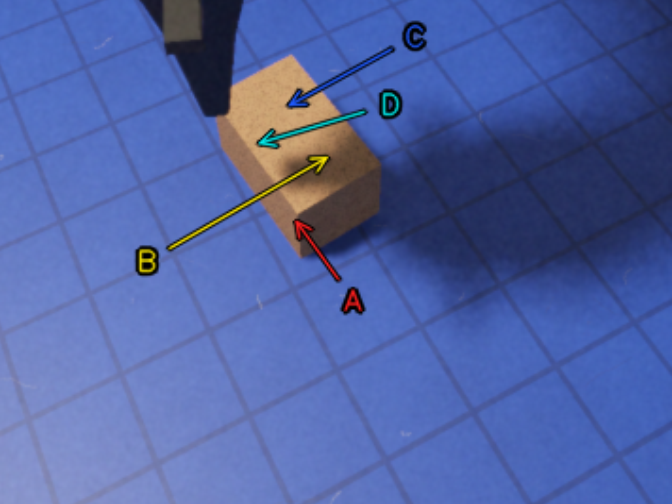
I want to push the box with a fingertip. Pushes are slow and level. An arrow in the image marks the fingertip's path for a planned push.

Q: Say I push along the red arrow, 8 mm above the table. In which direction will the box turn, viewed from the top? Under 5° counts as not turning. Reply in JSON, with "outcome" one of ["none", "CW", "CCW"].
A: {"outcome": "CW"}

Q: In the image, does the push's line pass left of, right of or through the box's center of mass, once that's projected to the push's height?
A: Left of it

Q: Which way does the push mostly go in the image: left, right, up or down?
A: up

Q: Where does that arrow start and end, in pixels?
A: From (338, 279) to (296, 221)
